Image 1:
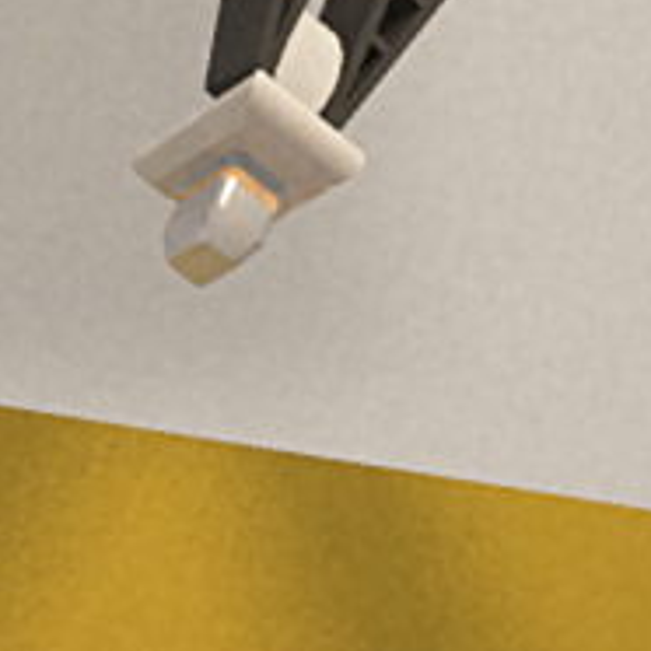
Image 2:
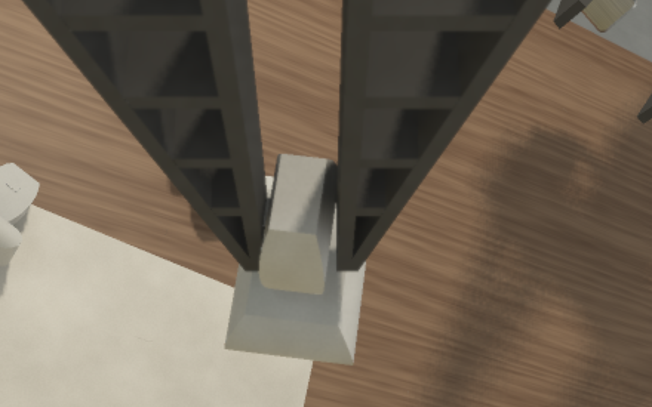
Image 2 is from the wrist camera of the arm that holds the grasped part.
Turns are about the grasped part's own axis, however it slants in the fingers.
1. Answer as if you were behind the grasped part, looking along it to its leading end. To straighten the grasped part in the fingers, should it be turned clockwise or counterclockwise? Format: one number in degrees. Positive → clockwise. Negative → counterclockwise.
-7.5
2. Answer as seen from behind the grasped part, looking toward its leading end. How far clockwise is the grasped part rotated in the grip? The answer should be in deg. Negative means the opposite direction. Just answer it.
+7.5
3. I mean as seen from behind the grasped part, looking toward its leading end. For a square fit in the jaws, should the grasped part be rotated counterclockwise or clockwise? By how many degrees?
7.5° counterclockwise
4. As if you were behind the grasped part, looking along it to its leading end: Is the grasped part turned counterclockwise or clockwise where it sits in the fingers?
Clockwise
